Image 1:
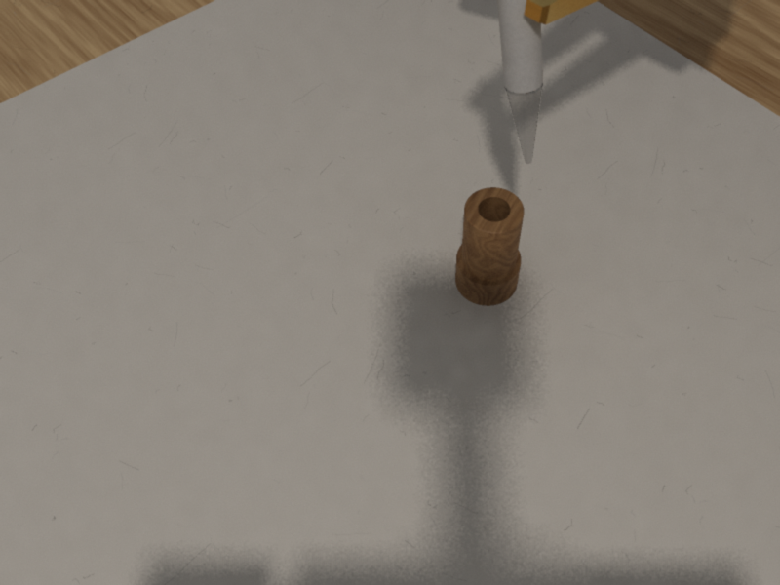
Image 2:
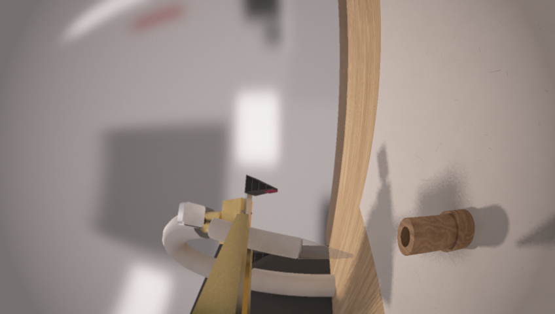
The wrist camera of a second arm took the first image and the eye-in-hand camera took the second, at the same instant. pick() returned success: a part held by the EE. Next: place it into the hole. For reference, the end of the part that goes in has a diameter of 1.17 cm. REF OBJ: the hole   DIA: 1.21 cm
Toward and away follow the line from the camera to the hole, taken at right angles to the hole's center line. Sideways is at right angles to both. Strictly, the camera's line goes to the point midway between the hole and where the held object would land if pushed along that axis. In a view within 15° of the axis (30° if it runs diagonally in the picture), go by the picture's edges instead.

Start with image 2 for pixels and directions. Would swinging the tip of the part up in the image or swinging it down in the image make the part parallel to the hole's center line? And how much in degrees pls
8° up
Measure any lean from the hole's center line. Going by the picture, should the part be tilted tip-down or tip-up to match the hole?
tip-up
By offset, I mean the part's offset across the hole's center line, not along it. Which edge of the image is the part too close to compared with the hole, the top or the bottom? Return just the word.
bottom
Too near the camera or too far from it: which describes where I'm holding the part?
Too far from it.
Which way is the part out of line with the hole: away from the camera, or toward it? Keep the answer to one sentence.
It is out of line away from the camera.
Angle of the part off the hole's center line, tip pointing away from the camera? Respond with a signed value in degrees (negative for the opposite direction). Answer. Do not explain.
8
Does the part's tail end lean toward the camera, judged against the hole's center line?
yes
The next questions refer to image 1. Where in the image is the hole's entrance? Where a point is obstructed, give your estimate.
[494, 209]
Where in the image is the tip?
[528, 161]
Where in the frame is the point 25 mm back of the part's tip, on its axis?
[524, 99]
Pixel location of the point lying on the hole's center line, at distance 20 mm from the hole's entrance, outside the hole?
[498, 172]
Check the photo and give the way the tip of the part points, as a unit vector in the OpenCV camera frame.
[0.18, 0.66, 0.73]
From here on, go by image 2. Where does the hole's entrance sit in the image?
[405, 236]
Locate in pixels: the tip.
[352, 255]
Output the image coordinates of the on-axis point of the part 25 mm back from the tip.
[309, 250]
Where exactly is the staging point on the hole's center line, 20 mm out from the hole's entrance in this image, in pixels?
[374, 239]
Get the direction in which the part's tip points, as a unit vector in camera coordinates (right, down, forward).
[0.98, 0.21, -0.05]
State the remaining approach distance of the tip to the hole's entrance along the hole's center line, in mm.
31 mm
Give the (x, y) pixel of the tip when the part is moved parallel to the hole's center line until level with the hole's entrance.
[401, 252]
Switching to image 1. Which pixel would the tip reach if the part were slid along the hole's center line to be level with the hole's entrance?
[519, 219]
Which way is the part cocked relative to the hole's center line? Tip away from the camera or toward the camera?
toward
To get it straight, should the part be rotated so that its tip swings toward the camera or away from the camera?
Away from the camera
